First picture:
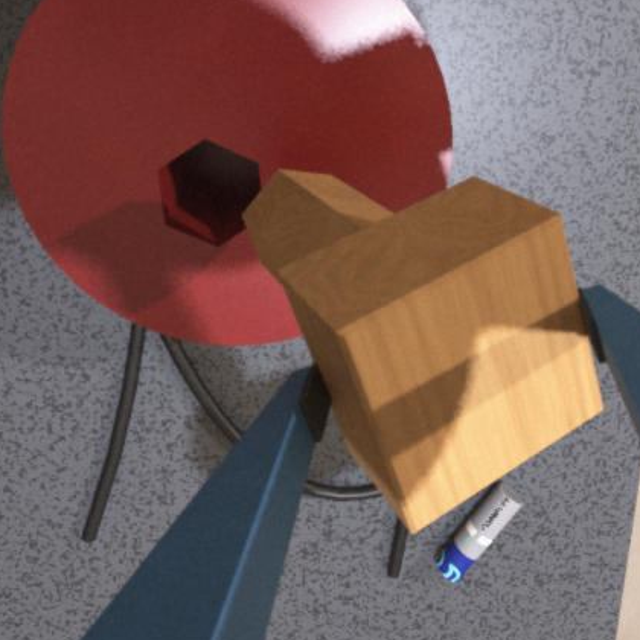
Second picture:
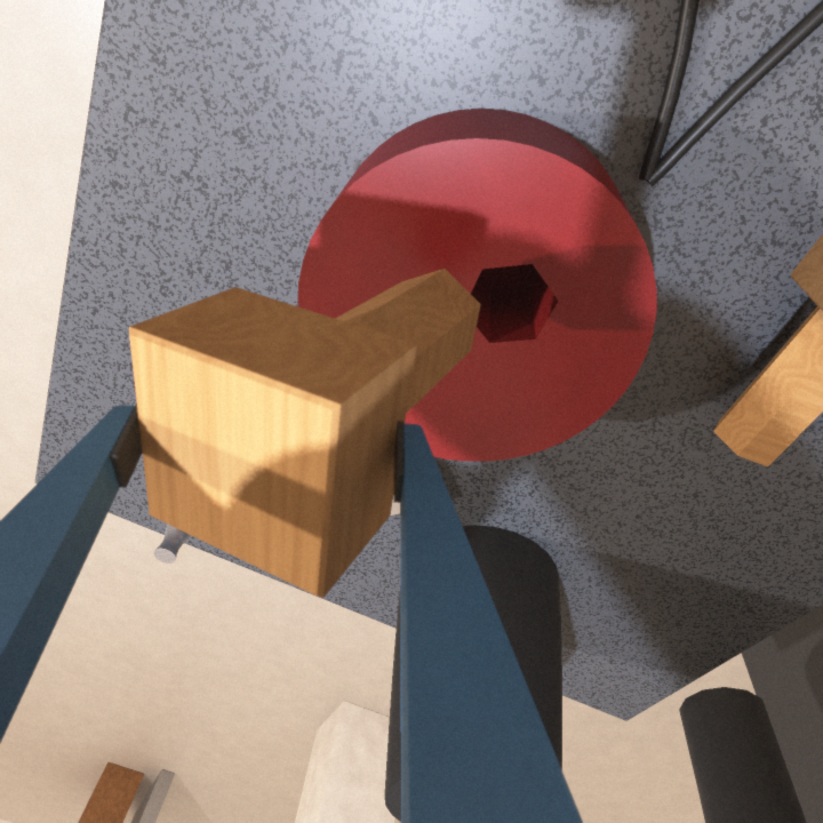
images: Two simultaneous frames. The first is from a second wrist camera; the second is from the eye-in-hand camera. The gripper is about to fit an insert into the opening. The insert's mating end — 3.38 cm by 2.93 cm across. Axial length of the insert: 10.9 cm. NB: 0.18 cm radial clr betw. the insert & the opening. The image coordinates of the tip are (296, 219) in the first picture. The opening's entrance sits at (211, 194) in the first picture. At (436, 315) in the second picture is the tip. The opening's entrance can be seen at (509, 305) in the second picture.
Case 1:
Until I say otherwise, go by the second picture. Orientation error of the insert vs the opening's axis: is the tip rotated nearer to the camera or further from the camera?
Further
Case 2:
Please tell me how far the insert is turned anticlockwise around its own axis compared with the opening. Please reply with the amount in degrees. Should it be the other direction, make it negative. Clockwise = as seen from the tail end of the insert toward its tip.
+15
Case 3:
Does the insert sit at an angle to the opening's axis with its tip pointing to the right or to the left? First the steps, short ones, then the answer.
Tip at (436, 315)
50 mm back along its center line: (368, 366)
If it were straight, that would be at (421, 398)
The difference has a component of 54.9 px to the left
At about 3.54 px/mm, that's 54.9 / 3.54 = 15.5 mm
Its tail end leans asin(15.5 / 50) = 18° that way, so its tip points to the right
Answer: Right
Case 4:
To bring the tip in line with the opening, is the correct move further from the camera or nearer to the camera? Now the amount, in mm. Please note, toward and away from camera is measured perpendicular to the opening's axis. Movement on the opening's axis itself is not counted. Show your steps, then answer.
The second picture: tip at (436, 315), opening at (509, 305)
The first picture: tip at (296, 219), opening at (211, 194)
Let g be the gap along the axis, d the offset away from the second picture's camera, and s the offset to the right in the second picture
s ≈ -26.8 mm
In the second picture it looks 2.2 mm out along the axis: 0.44 g + 0.89 d + 0.11 s = 2.2
In the first picture it looks -3.4 mm out along the axis: 0.29 g - 0.6 d + 0.75 s = -3.4
Solving: g = 34.4 mm, d = -11.2 mm
Answer: 11.2 mm further
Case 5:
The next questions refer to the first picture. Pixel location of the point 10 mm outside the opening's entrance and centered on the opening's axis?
(207, 202)
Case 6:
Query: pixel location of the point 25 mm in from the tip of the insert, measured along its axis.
(326, 243)
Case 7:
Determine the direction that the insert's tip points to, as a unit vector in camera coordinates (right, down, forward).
[-0.48, -0.25, 0.84]
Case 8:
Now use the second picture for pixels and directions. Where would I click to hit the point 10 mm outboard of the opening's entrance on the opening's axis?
(510, 316)
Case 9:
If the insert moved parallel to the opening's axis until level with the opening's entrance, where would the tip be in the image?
(444, 275)
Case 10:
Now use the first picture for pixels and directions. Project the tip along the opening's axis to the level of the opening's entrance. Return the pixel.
(299, 190)
